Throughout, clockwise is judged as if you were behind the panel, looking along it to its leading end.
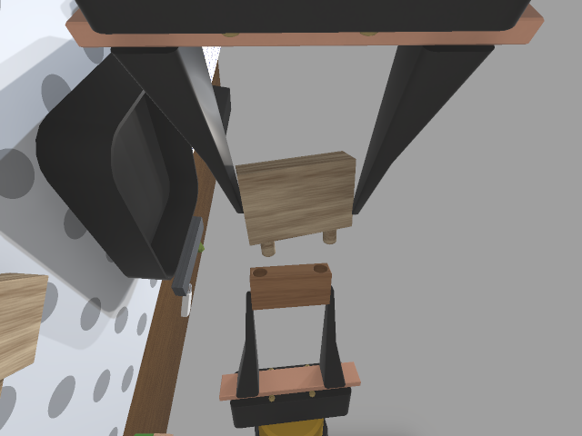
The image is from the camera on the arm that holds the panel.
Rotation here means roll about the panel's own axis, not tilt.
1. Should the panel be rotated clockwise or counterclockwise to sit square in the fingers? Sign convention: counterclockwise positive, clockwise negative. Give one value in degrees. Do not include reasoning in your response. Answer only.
-15
